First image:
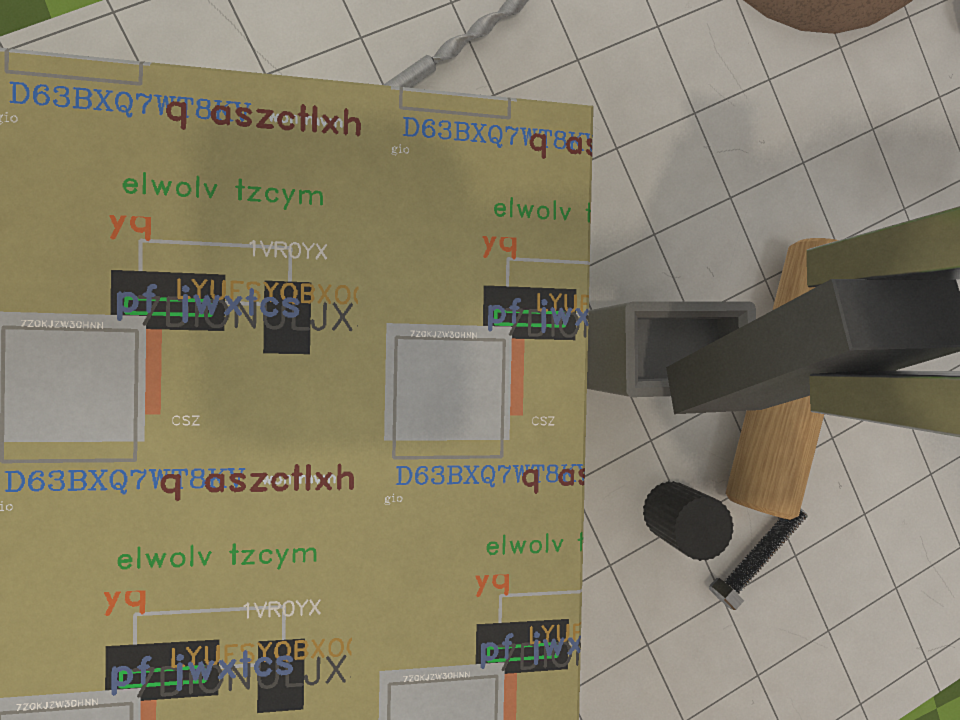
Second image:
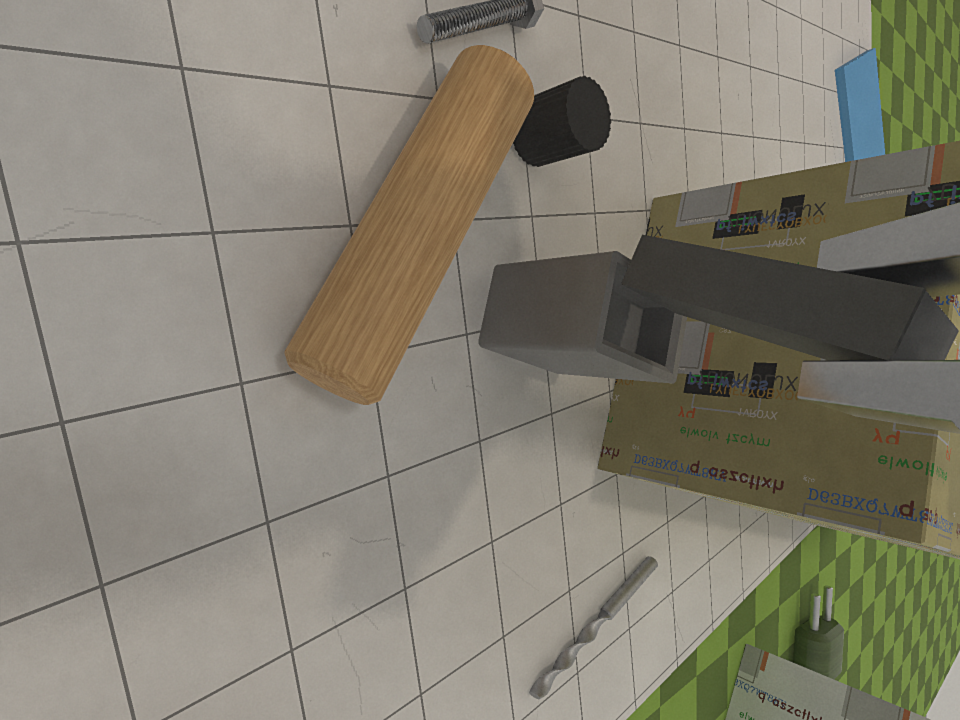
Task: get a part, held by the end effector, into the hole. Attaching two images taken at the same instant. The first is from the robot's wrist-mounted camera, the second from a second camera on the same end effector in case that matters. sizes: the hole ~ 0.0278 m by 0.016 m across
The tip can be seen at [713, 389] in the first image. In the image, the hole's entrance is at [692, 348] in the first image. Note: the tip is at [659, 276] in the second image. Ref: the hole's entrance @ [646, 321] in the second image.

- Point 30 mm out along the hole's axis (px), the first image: [771, 347]
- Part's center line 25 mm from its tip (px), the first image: [780, 362]
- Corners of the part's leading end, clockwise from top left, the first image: [665, 367], [751, 364], [760, 410], [673, 414]
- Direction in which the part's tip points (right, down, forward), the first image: [-0.17, 0.27, 0.95]
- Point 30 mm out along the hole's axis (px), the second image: [777, 320]
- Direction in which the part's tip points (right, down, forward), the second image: [-0.56, -0.31, 0.77]
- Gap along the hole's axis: 0.35 cm
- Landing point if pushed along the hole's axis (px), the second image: [646, 277]
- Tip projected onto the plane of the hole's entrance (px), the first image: [705, 388]

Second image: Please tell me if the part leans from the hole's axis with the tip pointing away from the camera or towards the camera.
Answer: Away

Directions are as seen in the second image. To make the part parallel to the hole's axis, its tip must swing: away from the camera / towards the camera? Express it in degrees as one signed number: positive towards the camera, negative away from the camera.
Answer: 6

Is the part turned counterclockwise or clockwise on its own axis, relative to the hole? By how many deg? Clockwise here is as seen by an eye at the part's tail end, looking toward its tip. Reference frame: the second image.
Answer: 1 degree counterclockwise

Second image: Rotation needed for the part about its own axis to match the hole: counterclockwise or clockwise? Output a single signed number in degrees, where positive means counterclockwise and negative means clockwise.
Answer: -1

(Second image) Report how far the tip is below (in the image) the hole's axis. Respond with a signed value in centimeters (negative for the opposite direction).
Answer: -1.06

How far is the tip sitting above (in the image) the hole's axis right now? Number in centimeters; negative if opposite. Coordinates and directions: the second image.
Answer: 1.06

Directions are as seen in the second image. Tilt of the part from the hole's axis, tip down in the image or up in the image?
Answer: Up

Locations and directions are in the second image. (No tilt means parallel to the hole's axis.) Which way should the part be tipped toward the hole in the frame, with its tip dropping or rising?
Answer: dropping

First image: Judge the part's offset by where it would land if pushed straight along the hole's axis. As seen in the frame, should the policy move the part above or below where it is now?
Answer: Above
